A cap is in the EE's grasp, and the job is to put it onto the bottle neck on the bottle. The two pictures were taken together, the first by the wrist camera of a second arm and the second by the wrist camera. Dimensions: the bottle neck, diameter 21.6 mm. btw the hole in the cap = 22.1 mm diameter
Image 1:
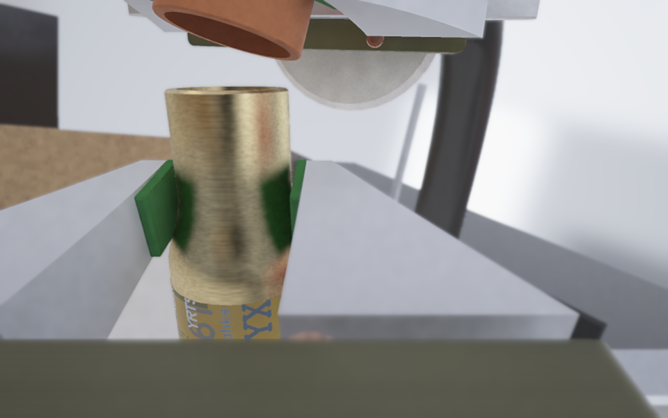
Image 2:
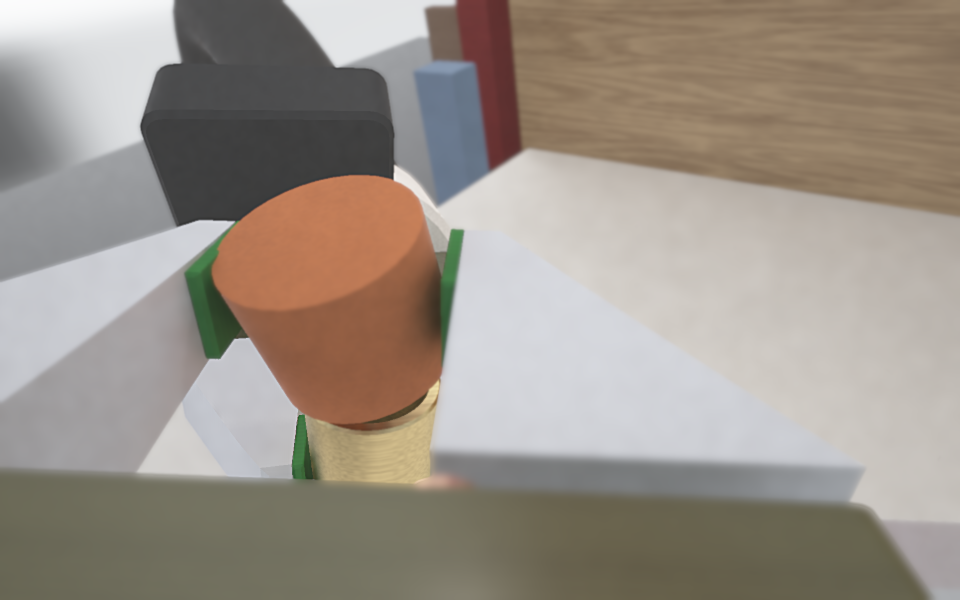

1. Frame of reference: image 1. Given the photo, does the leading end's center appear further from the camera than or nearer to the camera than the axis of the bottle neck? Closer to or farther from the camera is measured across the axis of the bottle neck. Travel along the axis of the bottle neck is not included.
further

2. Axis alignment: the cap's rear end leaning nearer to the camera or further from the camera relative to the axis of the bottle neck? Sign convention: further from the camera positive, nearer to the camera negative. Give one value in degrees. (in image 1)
6

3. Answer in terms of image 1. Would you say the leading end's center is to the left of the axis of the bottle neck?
no

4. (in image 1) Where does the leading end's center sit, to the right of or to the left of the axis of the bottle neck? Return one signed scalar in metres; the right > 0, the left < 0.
0.0010

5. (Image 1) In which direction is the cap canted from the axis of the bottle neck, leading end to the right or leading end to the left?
left

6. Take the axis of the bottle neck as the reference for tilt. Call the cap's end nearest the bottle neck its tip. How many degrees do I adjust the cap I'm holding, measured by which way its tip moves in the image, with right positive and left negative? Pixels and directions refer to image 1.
17°
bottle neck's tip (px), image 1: (228, 88)
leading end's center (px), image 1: (230, 37)
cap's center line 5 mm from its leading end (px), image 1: (236, 8)
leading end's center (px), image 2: (369, 349)
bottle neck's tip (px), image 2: (373, 383)
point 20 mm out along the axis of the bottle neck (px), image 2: (368, 272)
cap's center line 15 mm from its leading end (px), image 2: (335, 272)
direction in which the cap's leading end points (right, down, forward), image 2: [0.16, 0.72, 0.68]
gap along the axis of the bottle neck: 0.0086 m
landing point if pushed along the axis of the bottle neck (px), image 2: (371, 394)
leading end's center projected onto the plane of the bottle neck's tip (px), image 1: (233, 87)

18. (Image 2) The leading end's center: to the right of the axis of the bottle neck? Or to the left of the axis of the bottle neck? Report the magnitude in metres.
0.0004 m left

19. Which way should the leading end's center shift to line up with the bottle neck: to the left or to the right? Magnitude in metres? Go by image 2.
0.0004 m right
